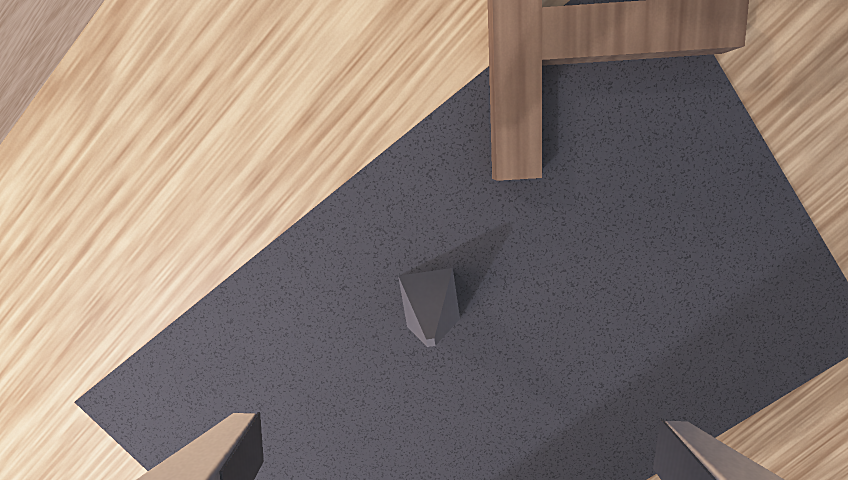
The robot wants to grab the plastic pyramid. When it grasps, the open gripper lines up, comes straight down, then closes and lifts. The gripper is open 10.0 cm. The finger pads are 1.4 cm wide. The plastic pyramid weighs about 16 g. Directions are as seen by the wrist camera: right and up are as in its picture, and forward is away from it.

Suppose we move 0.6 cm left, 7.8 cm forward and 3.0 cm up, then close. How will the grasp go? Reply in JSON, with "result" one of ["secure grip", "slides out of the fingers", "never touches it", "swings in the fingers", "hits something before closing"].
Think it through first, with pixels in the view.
Open fingertips: (317, 285) and (542, 289)
Their height above the table: 3.7 cm
Way in: clear.
Between the pads: nothing. They close 0.5 cm to the side of it.
Answer: {"result": "never touches it"}

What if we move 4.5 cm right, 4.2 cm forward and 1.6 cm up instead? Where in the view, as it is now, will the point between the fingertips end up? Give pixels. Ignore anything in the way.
(575, 338)

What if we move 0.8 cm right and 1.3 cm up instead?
(492, 389)

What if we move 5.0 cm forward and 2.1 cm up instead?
(447, 320)

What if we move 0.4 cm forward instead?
(458, 431)

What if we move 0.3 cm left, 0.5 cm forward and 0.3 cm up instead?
(444, 420)

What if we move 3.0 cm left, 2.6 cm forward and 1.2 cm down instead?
(356, 436)
